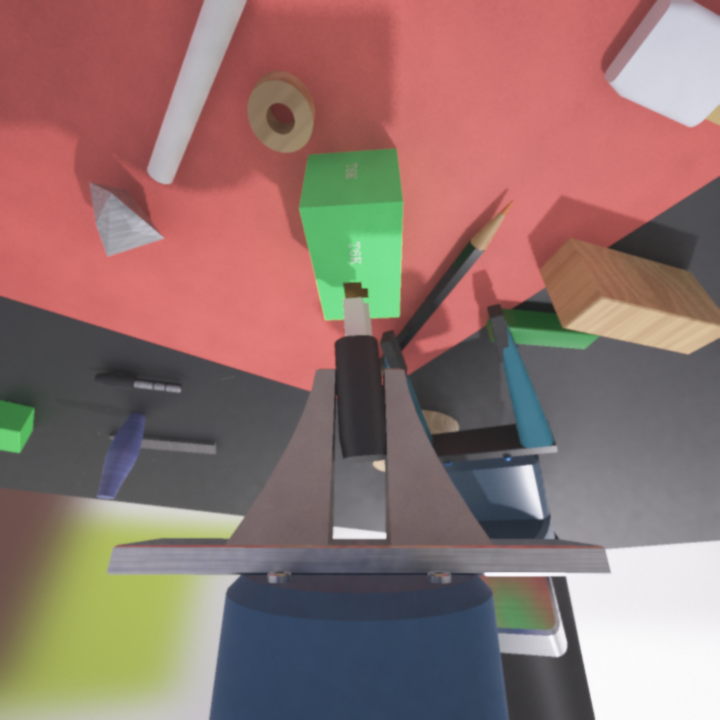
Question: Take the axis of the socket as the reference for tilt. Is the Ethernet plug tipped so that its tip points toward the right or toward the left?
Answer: Its tip points toward the left.
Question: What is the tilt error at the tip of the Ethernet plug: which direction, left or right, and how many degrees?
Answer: Left, 5°
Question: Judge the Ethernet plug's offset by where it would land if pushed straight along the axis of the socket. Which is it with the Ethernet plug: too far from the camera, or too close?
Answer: Too close to the camera, 4 mm.
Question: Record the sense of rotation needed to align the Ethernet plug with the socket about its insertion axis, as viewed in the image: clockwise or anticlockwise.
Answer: anticlockwise
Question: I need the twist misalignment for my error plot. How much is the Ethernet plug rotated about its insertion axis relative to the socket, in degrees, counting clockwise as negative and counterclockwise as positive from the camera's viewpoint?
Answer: -4°
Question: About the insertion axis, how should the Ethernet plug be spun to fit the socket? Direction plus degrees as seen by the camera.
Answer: CCW 4°
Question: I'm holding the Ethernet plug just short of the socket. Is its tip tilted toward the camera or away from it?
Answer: Toward the camera.
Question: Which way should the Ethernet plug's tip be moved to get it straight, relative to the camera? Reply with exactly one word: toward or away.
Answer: away
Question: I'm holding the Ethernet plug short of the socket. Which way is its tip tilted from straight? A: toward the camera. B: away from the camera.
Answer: A
